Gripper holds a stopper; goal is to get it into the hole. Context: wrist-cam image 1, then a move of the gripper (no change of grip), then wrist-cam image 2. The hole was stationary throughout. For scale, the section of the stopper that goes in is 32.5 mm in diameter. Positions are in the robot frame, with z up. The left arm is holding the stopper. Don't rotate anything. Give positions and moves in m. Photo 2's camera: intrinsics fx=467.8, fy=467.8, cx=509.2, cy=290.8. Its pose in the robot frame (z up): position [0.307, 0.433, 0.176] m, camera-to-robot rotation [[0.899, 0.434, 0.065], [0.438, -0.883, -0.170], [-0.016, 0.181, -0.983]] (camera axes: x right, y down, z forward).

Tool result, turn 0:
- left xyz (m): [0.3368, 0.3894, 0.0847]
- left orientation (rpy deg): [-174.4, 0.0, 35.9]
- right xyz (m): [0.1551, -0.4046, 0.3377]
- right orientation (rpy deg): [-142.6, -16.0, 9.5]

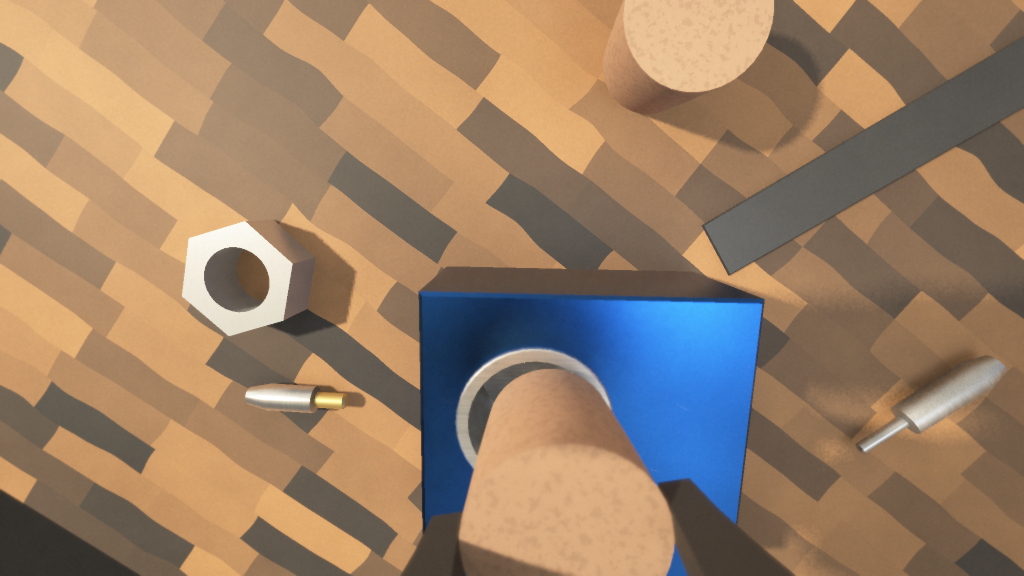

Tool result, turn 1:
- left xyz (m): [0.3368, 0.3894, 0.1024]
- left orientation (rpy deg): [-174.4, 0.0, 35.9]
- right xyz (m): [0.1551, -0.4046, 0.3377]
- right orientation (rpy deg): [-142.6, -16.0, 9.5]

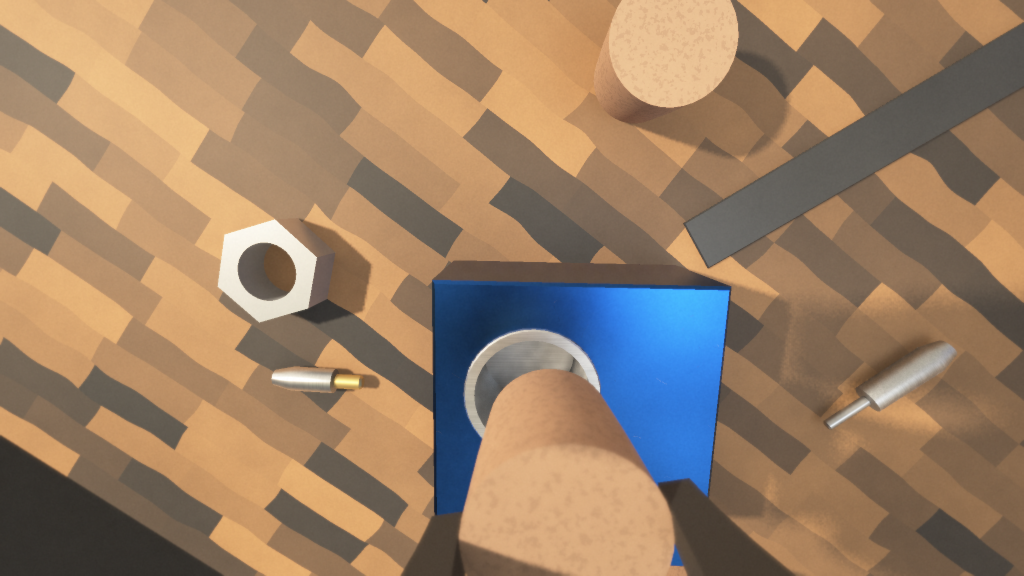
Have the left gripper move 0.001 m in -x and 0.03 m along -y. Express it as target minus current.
[-0.0010, -0.0300, 0.0000]
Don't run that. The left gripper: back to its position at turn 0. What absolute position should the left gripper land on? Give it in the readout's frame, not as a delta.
[0.3368, 0.3894, 0.0847]
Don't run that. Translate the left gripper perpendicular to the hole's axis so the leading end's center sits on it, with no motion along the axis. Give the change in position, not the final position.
[-0.0029, -0.0021, 0.0000]
